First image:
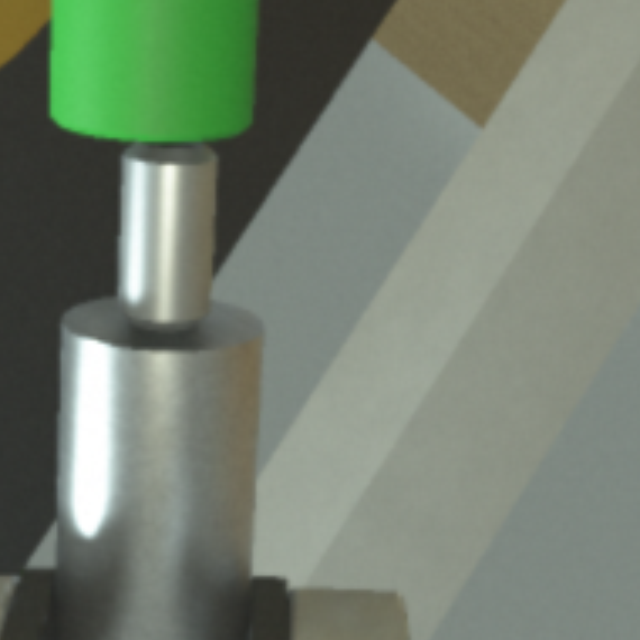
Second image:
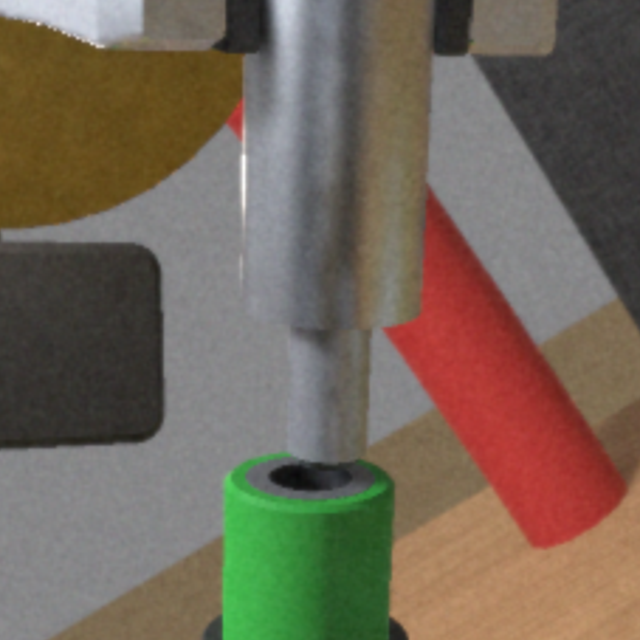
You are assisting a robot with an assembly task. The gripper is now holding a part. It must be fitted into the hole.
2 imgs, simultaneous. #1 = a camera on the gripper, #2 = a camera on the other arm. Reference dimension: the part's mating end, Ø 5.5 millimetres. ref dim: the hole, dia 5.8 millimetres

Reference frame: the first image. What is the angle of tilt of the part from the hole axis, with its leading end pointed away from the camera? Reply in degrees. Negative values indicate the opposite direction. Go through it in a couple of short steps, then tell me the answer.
Leading end at (170, 141)
30 mm back along its center line: (152, 615)
If it were straight, that would be at (152, 615)
The difference has a component of 0.0 px farther from the camera
At about 6.84 px/mm, that's 0.0 / 6.84 = 0.0 mm
Its rear end leans asin(0.0 / 30) = 0° that way
=> 0
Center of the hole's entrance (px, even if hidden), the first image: (151, 122)
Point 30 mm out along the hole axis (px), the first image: (134, 599)
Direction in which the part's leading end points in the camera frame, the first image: [0.06, -0.97, -0.24]
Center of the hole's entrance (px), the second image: (310, 477)
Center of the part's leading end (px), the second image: (326, 461)
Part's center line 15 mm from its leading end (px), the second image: (333, 248)
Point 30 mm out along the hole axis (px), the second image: (323, 33)
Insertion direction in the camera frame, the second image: [-0.06, 0.95, 0.31]
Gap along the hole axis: 1.1 mm
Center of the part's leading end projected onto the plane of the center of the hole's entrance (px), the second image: (326, 475)
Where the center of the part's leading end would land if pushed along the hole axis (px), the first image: (171, 124)
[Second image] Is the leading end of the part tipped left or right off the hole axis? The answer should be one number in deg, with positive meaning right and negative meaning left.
0
